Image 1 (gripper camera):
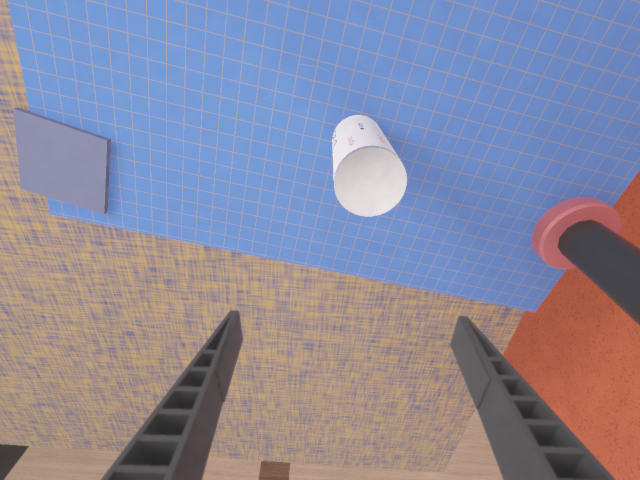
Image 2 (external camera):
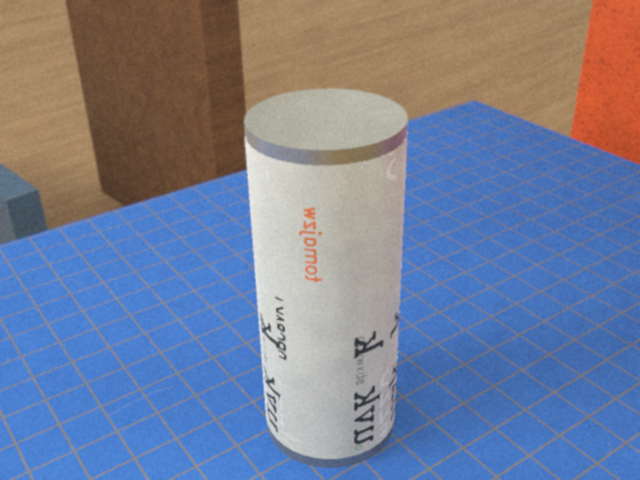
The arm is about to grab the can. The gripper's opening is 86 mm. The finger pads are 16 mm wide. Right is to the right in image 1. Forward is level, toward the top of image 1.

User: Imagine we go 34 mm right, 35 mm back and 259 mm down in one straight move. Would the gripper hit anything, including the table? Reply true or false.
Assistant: true
